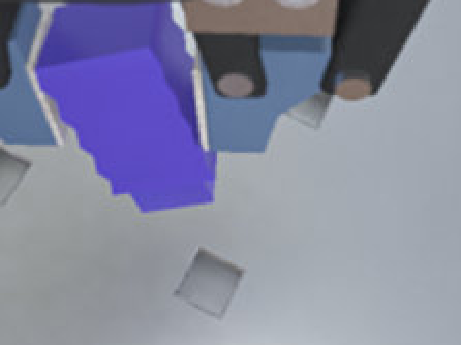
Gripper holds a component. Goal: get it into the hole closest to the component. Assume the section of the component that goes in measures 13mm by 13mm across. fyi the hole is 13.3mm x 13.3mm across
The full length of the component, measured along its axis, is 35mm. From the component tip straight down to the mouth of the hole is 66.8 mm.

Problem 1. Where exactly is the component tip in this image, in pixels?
(181, 179)
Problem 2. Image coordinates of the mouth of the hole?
(209, 282)
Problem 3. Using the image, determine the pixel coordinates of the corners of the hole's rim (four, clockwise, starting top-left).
(198, 249), (242, 272), (219, 316), (175, 293)
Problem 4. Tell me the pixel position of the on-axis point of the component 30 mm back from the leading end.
(113, 54)
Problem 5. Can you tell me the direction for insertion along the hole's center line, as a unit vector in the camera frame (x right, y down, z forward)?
[-0.11, 0.38, 0.92]
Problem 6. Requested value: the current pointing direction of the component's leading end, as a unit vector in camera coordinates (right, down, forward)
[0.24, 0.63, 0.74]
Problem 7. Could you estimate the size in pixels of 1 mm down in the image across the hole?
3.7
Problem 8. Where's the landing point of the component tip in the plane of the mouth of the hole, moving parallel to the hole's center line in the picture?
(181, 265)
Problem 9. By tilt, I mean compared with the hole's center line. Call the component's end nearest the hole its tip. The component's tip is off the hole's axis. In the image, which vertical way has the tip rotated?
Down
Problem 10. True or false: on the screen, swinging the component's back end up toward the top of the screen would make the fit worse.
True
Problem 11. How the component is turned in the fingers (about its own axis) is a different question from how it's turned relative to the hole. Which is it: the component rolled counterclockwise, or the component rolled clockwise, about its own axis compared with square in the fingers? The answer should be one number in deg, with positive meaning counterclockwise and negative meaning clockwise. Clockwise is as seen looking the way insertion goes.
+2
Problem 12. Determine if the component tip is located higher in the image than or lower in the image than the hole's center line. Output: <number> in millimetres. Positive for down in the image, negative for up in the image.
-4.4
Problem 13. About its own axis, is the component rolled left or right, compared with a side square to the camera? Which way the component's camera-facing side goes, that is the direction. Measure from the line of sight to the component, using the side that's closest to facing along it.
Left
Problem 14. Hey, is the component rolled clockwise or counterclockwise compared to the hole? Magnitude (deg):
Counterclockwise, 27°
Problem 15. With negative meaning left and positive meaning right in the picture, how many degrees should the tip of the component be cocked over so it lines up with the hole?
-20°
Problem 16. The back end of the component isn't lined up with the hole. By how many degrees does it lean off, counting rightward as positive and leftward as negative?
-20°
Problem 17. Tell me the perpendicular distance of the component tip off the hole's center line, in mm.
8.6 mm
